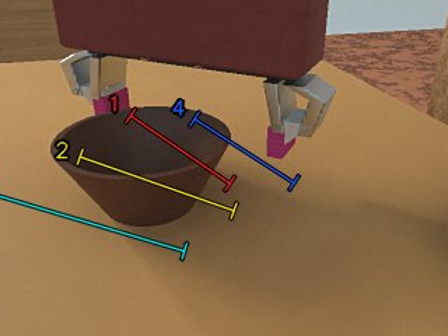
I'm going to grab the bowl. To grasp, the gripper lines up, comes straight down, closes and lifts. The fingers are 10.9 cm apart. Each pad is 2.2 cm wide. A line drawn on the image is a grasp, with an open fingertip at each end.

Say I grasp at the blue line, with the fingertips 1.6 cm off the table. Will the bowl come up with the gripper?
No.
